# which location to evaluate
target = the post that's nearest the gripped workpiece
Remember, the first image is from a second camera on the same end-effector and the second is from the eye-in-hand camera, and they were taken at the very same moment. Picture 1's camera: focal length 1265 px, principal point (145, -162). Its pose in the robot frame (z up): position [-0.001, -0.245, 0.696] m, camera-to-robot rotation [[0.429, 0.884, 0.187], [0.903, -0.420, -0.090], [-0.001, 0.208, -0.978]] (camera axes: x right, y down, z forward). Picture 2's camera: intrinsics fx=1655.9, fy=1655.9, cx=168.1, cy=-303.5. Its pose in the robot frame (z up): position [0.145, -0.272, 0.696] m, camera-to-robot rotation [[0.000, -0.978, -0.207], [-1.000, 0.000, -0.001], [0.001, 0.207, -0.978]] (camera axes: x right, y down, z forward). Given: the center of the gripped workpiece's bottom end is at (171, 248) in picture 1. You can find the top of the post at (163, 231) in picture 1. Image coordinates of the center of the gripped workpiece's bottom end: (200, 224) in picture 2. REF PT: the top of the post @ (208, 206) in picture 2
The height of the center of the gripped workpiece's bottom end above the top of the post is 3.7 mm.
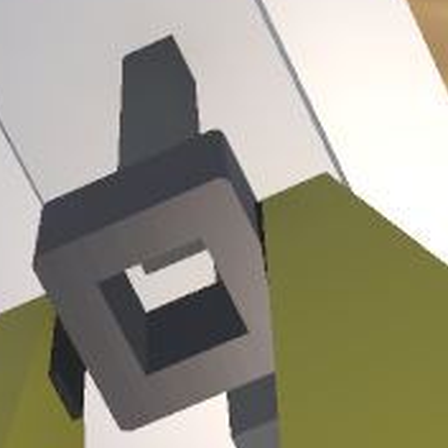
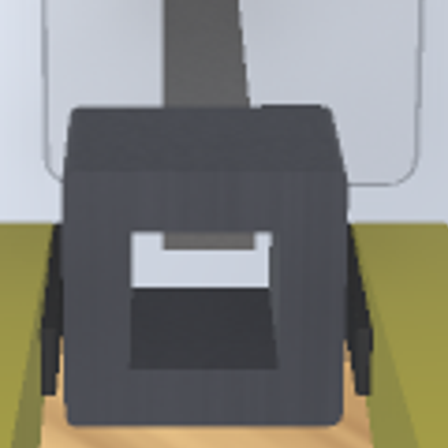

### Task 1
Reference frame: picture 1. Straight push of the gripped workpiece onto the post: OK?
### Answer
Yes. It's lined up and straight, so push it straight on.
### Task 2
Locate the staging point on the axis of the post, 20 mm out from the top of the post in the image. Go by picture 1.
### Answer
(166, 331)
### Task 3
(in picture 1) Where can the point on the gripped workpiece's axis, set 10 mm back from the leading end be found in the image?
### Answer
(172, 297)
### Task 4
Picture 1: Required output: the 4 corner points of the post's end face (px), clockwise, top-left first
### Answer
(115, 216), (180, 187), (211, 247), (146, 275)
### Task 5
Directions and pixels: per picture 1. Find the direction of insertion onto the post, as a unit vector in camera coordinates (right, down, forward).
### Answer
[0.00, -0.21, 0.98]
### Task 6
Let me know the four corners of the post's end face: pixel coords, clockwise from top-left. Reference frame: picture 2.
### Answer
(161, 163), (256, 163), (255, 249), (161, 249)
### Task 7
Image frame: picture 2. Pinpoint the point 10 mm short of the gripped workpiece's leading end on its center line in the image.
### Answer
(203, 287)
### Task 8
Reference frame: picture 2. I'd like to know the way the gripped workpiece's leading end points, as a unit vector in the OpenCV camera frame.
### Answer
[-0.01, -0.21, 0.98]
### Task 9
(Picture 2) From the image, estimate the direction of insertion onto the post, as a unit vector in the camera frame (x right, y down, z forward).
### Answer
[0.00, -0.21, 0.98]
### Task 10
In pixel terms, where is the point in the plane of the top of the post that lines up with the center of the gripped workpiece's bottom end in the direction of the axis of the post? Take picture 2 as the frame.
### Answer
(200, 203)
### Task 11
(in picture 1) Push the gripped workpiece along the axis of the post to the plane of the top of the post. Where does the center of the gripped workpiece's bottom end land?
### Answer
(170, 231)
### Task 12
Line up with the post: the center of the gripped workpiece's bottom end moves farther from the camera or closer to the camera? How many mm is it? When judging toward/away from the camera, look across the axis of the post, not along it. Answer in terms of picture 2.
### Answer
Farther, 0.4 mm
